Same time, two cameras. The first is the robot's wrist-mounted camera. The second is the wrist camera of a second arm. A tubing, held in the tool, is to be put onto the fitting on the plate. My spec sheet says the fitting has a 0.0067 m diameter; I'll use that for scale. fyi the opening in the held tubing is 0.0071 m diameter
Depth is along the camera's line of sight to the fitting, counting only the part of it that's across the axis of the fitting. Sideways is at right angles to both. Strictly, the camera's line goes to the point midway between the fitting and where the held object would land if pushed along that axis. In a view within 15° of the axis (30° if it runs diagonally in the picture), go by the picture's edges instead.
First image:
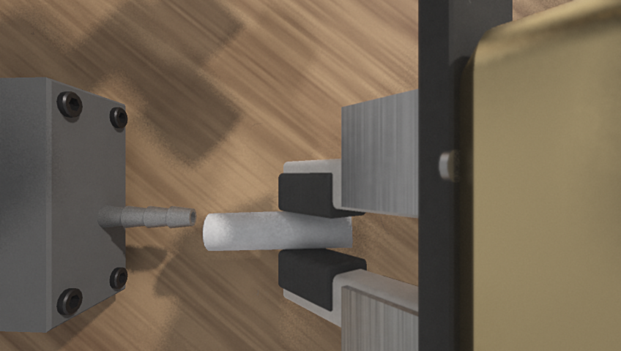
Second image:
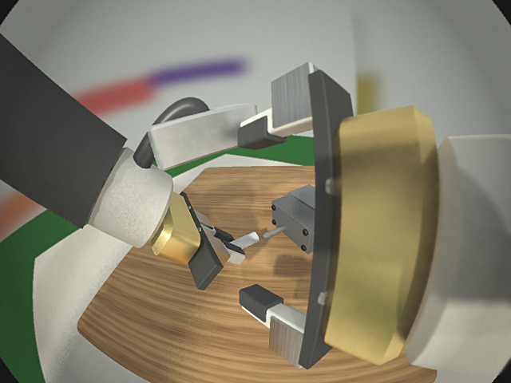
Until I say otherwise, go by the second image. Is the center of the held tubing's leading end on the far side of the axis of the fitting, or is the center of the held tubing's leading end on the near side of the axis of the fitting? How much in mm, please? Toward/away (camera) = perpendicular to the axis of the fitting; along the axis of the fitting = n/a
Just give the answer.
Far side, 2.2 mm

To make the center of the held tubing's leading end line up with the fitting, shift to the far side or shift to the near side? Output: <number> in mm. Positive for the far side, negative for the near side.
-2.2

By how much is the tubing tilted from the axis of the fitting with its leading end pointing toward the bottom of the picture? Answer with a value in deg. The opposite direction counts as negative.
-1

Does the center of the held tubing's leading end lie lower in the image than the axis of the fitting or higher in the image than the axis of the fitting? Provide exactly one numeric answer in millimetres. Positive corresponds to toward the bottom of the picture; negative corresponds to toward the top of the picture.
-3.6

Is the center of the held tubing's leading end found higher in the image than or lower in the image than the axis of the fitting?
Higher
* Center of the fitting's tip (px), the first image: (193, 217)
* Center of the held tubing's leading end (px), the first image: (209, 232)
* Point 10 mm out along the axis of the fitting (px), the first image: (226, 217)
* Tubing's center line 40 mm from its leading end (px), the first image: (346, 228)
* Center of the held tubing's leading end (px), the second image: (256, 236)
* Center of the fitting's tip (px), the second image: (263, 237)
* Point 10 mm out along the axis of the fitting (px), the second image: (254, 241)
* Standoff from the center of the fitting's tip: 5.3 mm
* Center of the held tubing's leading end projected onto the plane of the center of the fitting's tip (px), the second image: (260, 234)
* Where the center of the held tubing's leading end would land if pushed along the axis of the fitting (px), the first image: (191, 231)
